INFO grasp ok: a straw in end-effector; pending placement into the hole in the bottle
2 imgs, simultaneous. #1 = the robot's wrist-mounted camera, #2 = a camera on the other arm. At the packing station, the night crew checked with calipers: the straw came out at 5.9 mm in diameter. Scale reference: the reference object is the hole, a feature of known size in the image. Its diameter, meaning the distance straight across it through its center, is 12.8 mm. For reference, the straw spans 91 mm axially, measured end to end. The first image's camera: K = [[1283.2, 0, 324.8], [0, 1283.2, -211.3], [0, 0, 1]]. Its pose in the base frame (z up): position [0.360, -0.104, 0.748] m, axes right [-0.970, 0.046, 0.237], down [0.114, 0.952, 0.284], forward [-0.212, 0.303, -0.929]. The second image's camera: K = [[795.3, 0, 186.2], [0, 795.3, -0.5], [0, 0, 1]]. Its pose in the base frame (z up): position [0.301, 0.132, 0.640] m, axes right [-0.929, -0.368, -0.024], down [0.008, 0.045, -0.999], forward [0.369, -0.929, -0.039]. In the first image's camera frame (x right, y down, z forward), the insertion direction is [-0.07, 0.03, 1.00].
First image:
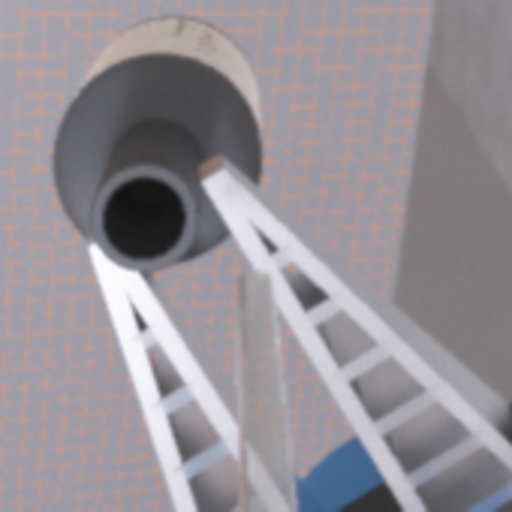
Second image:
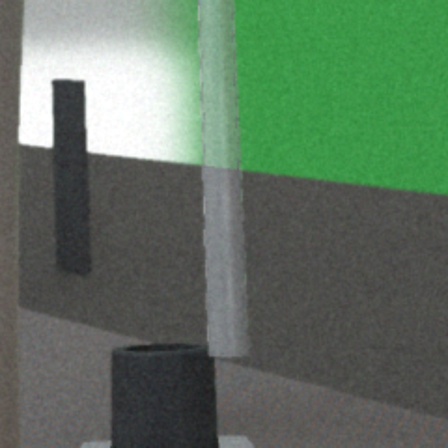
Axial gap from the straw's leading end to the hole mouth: 0.0002 m
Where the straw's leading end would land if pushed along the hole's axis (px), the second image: (228, 356)
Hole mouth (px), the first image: (144, 218)
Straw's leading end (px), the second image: (228, 354)
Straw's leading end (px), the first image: (254, 287)
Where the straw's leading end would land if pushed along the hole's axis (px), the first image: (254, 287)
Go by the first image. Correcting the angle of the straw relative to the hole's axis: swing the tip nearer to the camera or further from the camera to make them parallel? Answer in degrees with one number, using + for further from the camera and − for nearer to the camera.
0
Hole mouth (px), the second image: (162, 347)
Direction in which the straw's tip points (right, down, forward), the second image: [0.02, 0.95, -0.32]
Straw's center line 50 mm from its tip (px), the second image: (216, 18)
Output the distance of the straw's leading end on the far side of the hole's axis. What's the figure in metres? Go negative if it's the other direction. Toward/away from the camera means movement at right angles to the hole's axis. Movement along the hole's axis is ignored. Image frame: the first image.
0.0092
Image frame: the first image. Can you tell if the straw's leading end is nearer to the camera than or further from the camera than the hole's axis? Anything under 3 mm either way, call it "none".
Further
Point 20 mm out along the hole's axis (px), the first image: (133, 262)
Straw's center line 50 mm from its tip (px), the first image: (263, 440)
